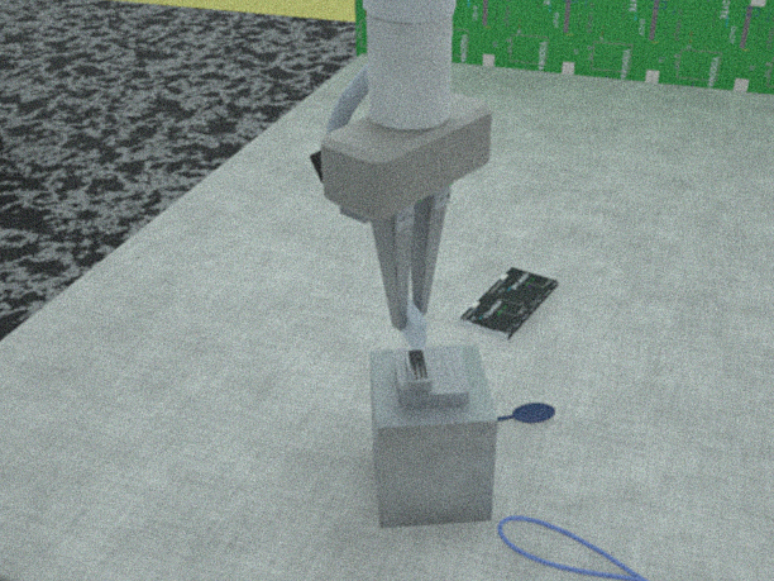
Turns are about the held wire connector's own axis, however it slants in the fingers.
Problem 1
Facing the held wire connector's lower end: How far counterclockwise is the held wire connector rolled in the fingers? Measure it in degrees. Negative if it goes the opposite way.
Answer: 28
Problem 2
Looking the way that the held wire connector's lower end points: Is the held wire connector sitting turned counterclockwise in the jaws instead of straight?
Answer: No
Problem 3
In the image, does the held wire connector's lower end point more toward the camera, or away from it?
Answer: Away
